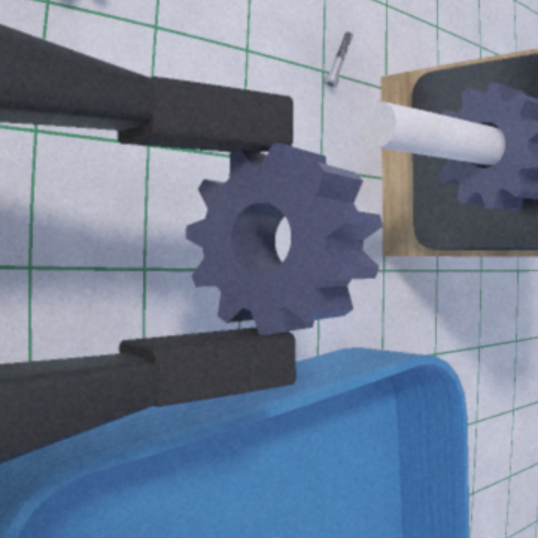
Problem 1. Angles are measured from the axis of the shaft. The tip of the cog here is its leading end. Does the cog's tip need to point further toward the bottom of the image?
No
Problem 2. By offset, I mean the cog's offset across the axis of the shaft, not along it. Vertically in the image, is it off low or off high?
Low
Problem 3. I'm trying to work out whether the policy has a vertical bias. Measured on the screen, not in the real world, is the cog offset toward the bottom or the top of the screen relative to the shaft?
Bottom
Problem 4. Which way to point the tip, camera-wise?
Toward the camera.
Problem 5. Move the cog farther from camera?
Yes
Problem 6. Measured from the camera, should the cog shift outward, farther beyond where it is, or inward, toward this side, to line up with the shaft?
Outward
